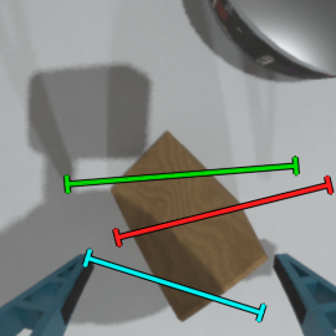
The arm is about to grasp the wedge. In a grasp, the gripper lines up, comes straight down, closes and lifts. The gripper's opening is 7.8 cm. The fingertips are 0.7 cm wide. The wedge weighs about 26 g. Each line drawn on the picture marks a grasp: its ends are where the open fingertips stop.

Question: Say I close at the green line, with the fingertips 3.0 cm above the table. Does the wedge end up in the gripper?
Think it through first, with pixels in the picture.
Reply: Open fingertips: [67, 184] and [295, 165]
Way in: clear.
Between the pads: nothing. They close 0.6 cm to the side of it.
Answer: No
